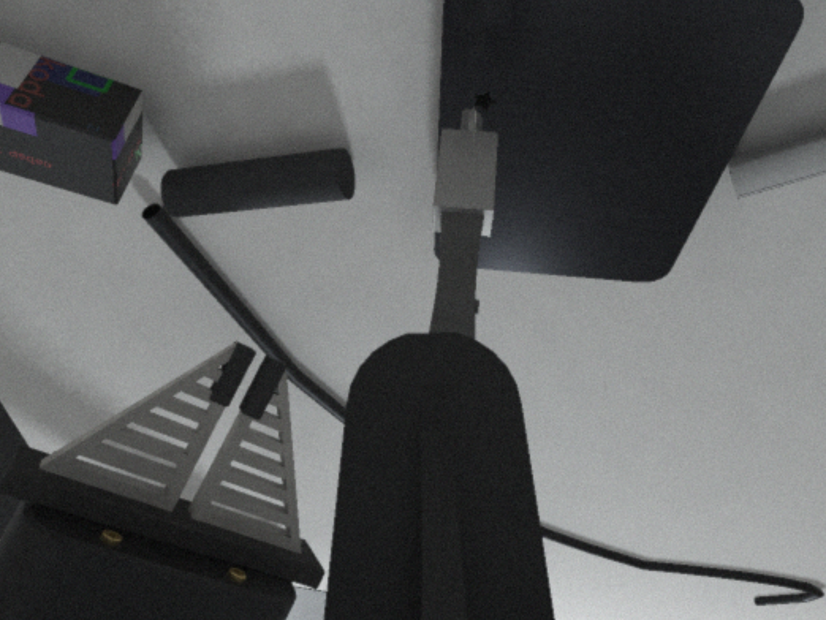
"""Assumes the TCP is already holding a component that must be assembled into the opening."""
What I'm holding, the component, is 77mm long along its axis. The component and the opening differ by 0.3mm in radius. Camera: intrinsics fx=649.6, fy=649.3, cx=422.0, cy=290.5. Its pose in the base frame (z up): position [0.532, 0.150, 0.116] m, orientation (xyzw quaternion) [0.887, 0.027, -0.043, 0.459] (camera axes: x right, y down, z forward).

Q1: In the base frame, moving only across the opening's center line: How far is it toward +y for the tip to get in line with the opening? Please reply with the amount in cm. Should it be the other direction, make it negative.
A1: -0.3

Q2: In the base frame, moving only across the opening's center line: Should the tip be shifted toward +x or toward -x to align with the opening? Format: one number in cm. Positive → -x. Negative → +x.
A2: -0.2

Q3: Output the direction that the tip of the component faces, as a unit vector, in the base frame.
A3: [0.00, 0.05, -1.00]

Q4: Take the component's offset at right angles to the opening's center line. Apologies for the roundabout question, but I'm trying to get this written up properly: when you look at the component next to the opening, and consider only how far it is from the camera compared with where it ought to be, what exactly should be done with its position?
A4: Move it farther from the camera

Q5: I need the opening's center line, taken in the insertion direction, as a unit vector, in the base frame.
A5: [0.00, 0.00, -1.00]

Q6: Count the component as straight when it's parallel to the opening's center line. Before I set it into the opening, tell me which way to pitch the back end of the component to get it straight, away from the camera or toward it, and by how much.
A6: Toward the camera by 3°

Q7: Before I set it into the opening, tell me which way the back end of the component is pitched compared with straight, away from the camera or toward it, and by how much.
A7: Away from the camera by 3°
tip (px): (471, 112)
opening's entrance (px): (483, 101)
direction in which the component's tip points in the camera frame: [0.10, -0.84, 0.53]
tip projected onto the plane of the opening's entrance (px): (473, 87)
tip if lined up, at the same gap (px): (482, 125)
